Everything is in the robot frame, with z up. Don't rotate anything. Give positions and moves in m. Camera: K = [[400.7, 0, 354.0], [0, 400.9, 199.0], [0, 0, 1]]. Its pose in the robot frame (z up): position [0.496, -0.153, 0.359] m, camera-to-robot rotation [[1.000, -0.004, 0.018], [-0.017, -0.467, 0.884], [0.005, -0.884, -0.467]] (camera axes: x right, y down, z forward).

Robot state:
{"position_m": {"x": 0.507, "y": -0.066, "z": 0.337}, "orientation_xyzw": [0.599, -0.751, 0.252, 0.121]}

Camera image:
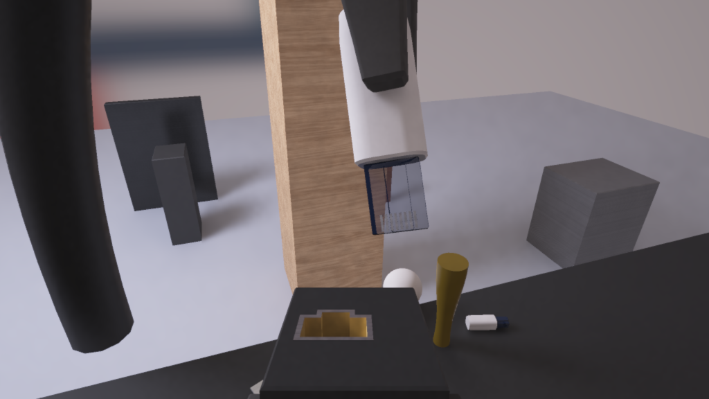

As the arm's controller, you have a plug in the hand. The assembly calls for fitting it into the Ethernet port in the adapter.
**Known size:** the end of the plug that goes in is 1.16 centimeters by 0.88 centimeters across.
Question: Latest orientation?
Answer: [0.599, -0.751, 0.252, 0.121]
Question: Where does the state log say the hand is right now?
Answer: {"x": 0.507, "y": -0.066, "z": 0.337}
